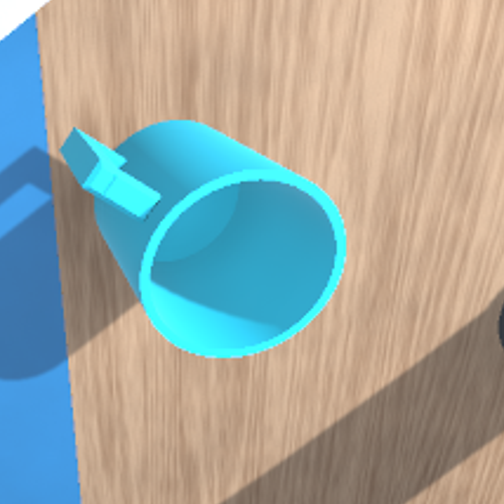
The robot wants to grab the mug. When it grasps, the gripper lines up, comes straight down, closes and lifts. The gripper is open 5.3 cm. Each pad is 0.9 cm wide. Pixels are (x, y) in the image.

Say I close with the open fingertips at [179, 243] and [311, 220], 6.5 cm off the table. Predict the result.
It's held firmly, and lifts cleanly.
